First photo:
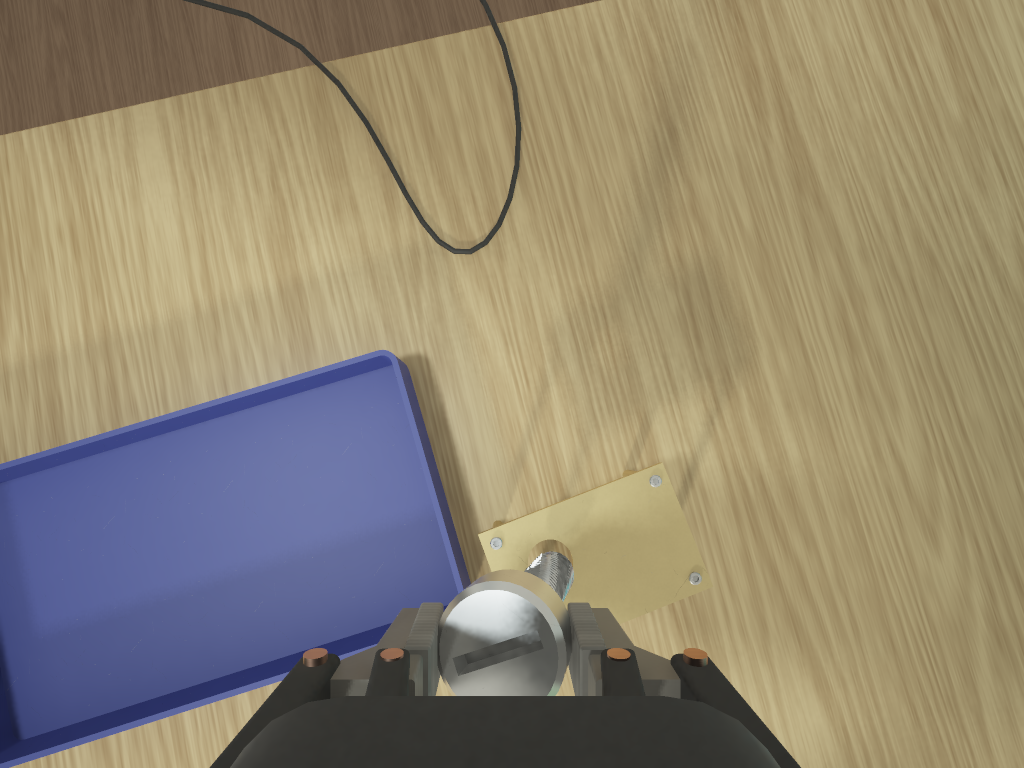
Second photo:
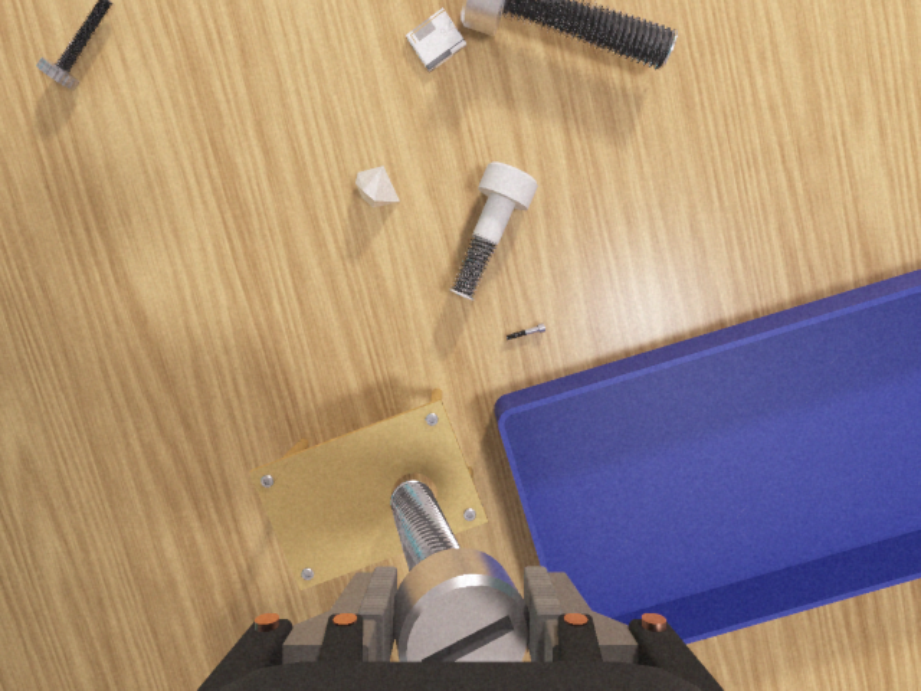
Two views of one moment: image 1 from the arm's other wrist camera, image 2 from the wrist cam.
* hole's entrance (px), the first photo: [550, 562]
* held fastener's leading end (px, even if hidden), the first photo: [553, 572]
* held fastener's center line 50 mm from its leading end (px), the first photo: [526, 611]
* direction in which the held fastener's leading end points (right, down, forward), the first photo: [0.23, 0.11, 0.97]
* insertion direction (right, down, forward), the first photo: [0.00, 0.11, 0.99]
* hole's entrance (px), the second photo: [414, 495]
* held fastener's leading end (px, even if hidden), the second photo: [411, 500]
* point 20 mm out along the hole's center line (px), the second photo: [409, 517]
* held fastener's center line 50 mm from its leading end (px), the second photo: [438, 569]
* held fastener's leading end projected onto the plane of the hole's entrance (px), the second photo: [414, 490]
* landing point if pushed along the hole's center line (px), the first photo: [551, 567]
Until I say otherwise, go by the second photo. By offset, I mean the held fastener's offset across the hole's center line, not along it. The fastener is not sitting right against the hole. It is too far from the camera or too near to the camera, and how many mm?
Too near to the camera, by 1.6 mm.
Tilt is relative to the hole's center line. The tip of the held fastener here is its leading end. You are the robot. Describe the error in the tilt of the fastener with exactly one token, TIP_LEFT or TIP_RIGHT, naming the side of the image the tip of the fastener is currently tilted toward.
TIP_LEFT
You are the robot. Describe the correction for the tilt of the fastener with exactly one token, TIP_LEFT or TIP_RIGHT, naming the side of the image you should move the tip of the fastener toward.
TIP_RIGHT
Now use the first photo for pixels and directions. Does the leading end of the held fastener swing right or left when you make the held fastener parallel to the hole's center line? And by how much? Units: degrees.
left, 13.4 degrees
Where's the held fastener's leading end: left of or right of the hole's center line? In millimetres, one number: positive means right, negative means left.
0.2
